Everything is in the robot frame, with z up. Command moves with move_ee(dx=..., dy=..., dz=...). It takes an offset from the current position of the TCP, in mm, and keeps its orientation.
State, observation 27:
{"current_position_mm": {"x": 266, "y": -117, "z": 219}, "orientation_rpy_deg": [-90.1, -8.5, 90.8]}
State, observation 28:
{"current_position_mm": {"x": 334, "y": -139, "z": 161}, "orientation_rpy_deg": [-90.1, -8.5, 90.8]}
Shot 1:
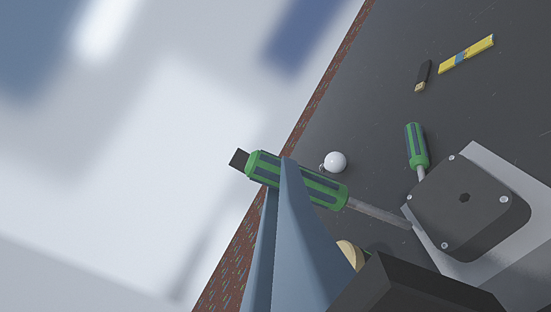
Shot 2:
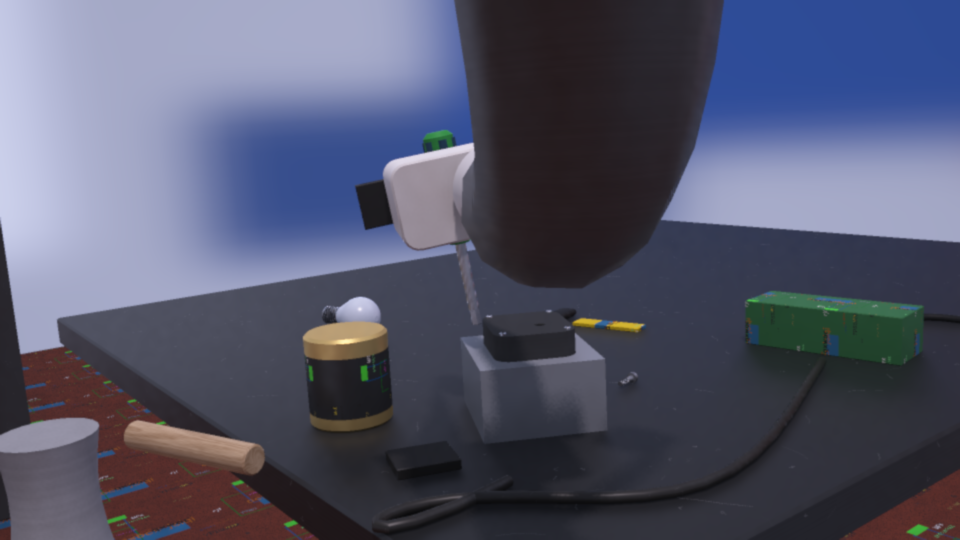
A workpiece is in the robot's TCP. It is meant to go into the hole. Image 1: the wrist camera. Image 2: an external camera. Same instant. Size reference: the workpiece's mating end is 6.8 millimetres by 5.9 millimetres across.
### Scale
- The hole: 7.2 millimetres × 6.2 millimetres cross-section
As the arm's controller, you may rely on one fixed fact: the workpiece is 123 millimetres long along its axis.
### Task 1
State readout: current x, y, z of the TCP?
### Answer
{"x": 334, "y": -139, "z": 161}
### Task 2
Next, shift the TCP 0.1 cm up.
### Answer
move_ee(dx=0, dy=0, dz=1)
